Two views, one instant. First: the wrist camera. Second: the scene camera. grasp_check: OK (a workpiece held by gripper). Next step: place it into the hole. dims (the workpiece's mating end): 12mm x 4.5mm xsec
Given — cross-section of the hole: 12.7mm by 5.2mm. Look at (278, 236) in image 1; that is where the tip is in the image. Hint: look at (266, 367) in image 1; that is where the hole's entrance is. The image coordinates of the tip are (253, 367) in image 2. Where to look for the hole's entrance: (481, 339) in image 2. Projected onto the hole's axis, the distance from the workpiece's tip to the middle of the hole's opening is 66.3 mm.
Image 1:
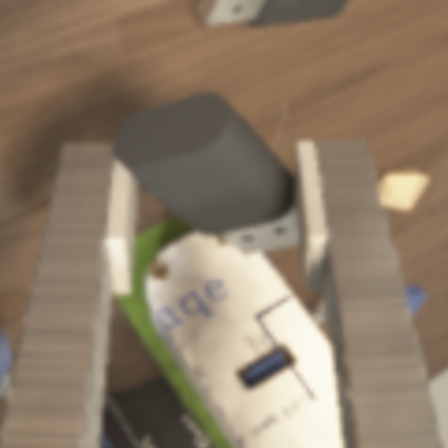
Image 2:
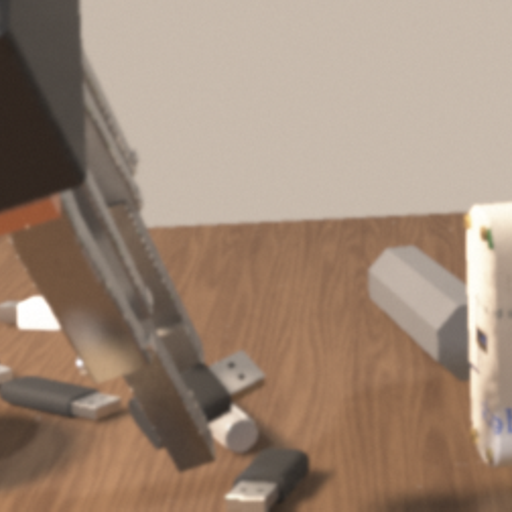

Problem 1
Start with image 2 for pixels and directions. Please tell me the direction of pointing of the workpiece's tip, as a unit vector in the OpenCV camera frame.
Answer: [0.75, -0.32, 0.58]
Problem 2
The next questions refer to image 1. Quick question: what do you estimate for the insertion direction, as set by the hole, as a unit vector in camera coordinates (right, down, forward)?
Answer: [0.01, 0.61, 0.79]
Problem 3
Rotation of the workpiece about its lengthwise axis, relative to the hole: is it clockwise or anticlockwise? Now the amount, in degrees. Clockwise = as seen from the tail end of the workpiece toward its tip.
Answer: Clockwise, 31°
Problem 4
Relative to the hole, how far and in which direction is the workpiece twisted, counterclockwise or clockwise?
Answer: It's twisted 31° clockwise.
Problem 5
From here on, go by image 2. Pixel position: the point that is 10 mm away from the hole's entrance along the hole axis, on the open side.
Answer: (448, 343)
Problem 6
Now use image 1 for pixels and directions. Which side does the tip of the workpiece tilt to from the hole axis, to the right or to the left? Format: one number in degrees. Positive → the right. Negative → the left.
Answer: +26
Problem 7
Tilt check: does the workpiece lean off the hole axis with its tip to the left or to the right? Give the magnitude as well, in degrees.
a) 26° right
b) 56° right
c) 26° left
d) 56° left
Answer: a
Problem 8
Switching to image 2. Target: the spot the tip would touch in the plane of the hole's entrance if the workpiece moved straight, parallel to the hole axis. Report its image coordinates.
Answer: (481, 342)
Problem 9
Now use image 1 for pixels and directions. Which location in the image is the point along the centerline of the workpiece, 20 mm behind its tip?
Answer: (220, 180)
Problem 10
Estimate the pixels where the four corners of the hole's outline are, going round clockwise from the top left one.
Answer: (235, 372), (284, 343), (297, 361), (248, 391)
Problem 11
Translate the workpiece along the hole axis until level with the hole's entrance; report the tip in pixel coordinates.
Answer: (266, 363)
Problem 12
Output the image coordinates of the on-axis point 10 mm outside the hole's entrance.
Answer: (268, 353)
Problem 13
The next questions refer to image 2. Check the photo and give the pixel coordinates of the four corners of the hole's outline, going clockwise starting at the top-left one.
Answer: (475, 325), (486, 336), (487, 354), (476, 342)
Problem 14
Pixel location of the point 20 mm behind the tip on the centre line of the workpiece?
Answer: (191, 400)
